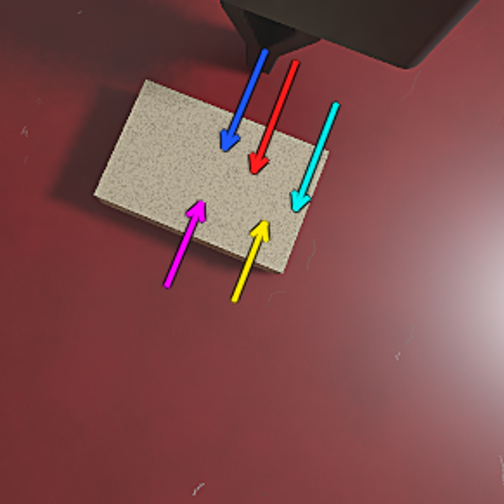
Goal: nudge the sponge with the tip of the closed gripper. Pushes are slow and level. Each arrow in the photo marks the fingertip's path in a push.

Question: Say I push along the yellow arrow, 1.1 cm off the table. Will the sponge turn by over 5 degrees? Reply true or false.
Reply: true
